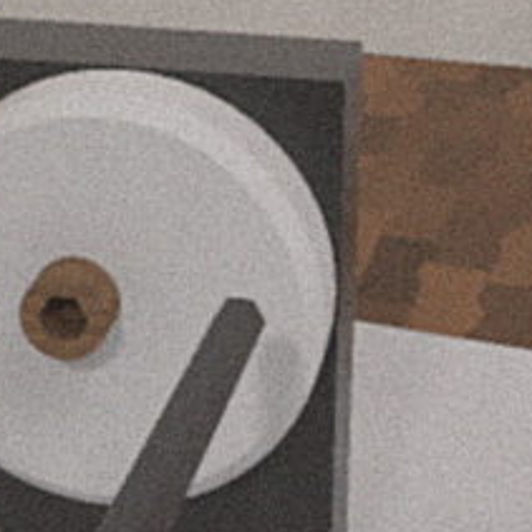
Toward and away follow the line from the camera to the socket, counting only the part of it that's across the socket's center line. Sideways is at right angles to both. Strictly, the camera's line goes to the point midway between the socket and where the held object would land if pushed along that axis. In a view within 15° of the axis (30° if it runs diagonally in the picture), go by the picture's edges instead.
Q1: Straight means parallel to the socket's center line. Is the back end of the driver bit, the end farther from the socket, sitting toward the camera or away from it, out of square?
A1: Toward the camera
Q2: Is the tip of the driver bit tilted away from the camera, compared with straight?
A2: Yes
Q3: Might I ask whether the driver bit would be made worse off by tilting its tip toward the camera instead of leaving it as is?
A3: No
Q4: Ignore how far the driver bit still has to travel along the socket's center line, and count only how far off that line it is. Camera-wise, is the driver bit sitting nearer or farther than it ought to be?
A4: nearer
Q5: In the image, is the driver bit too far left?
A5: No
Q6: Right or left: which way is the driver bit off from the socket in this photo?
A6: It's off to the right.
